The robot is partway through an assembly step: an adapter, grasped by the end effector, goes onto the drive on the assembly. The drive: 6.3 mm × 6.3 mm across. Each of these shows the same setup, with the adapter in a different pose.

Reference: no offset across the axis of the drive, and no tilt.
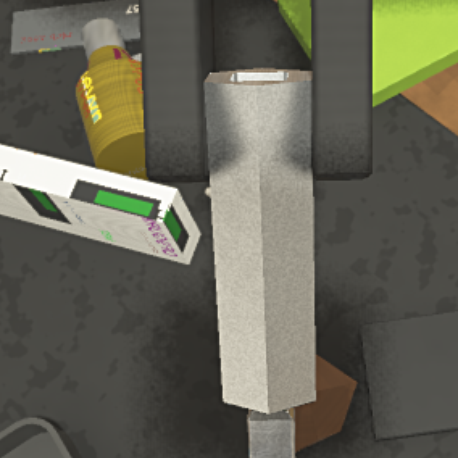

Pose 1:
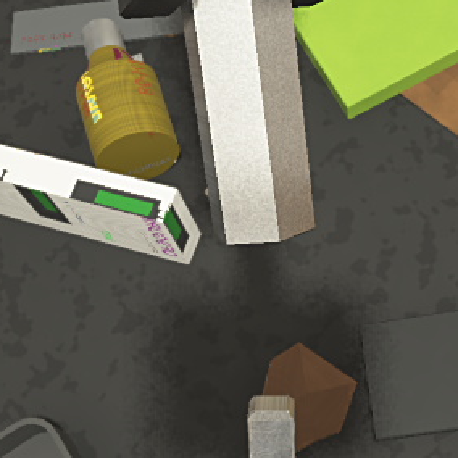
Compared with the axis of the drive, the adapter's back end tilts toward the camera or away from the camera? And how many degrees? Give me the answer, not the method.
Away, 3 degrees
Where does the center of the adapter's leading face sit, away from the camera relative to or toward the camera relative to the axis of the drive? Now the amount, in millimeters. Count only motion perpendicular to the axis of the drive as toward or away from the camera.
Away, 9 mm
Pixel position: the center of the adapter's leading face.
(264, 232)
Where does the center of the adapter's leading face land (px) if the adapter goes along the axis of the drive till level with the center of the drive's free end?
(269, 375)
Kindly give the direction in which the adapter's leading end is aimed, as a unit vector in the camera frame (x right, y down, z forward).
[0.11, 0.92, 0.37]
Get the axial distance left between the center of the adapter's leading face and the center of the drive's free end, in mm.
22 mm

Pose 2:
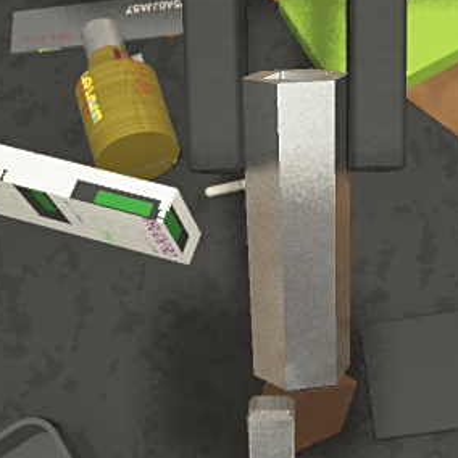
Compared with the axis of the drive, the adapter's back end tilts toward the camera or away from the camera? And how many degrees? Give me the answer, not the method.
Away, 1 degree
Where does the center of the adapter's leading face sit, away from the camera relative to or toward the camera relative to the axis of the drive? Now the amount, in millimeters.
Away, 8 mm
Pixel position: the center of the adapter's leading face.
(302, 371)
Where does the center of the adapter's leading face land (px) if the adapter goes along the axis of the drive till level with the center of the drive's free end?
(302, 375)
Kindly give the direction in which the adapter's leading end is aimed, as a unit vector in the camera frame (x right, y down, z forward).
[0.02, 0.91, 0.41]
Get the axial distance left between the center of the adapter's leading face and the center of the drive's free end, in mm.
1 mm

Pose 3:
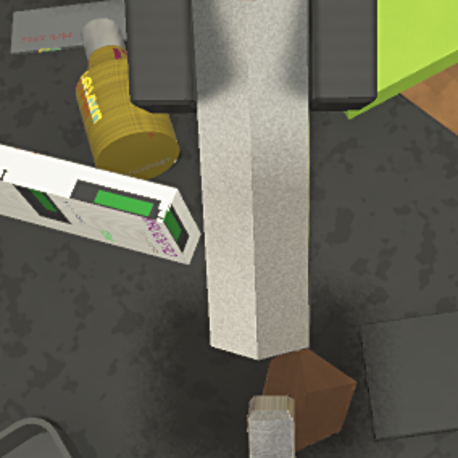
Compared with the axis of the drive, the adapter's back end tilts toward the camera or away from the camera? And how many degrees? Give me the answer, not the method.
Toward, 2 degrees
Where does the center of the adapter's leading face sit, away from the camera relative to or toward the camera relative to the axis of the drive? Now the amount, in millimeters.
Toward, 3 mm
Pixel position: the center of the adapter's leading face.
(261, 336)
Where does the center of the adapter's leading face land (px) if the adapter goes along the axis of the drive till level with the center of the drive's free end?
(264, 412)
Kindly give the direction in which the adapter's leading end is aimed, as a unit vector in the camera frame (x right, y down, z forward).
[0.01, 0.89, 0.45]
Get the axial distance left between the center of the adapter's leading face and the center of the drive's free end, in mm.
11 mm
